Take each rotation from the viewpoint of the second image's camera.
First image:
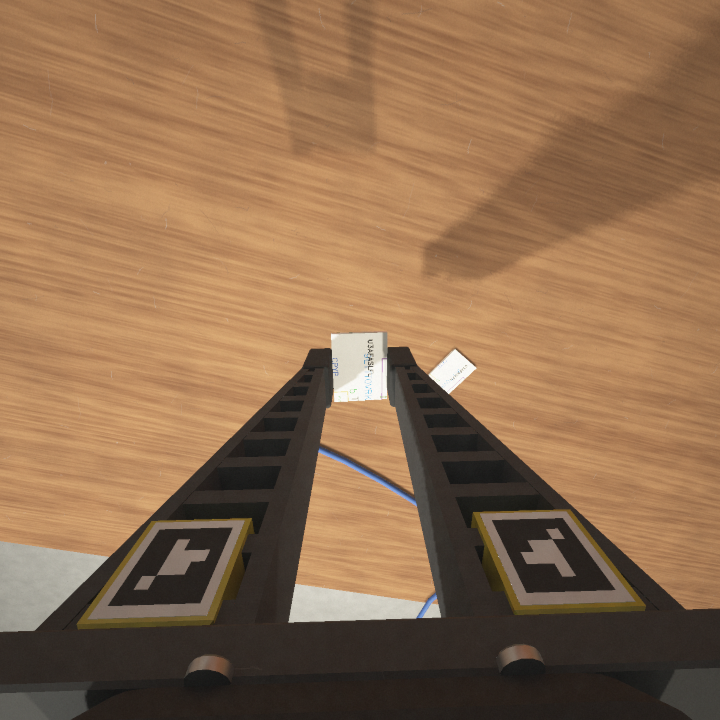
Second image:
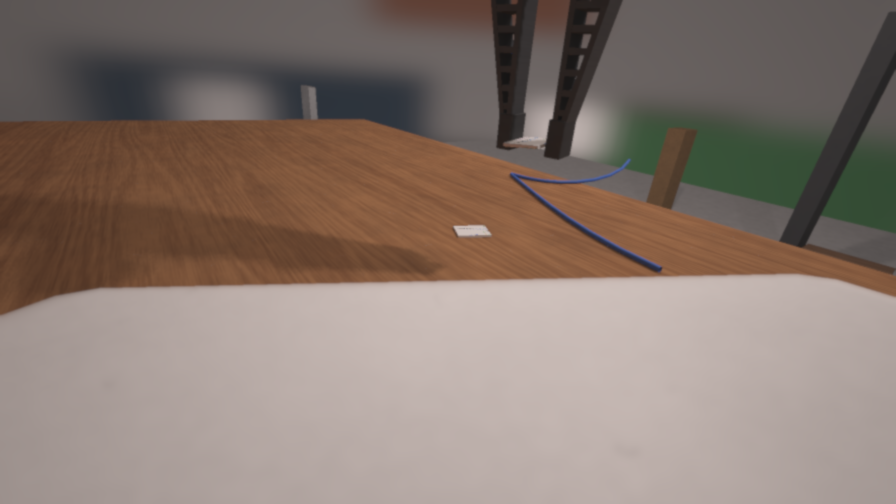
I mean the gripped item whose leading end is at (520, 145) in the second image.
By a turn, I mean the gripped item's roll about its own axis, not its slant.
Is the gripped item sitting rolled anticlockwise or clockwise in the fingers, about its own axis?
anticlockwise
